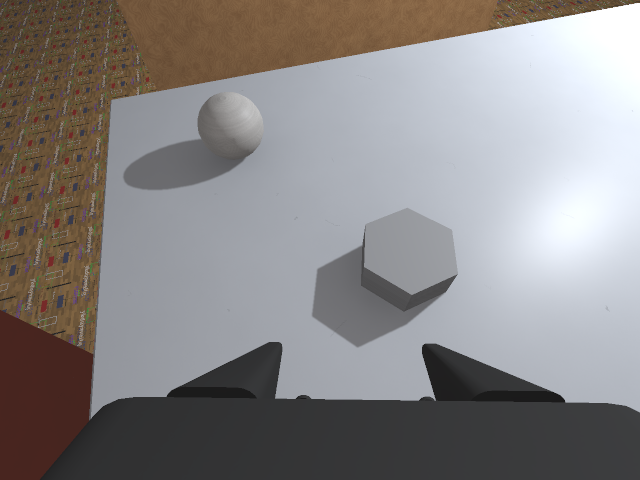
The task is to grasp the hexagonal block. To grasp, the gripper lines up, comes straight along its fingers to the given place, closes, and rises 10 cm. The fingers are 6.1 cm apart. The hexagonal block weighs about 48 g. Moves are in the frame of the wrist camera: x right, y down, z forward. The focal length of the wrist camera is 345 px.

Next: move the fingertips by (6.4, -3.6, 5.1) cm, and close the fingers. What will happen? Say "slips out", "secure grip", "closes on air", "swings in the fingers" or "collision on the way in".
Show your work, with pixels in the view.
Open fingertips: (400, 258) and (505, 258)
Their height above the table: 1.7 cm
Way in: a finger hits the hexagonal block at (402, 272).
Answer: collision on the way in
